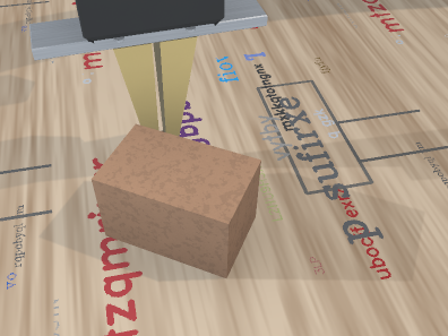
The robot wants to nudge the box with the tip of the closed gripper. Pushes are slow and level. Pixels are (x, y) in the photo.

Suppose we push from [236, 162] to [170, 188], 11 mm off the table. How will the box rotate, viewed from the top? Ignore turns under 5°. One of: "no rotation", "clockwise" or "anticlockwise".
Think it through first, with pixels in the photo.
In the photo, it goes mostly left.
The center of mass is at [180, 199]. Projected to the push's height, it's at [181, 213].
The push's line passes above the center of mass.
Pushing left, above the center of mass, turns it counterclockwise.
Answer: anticlockwise
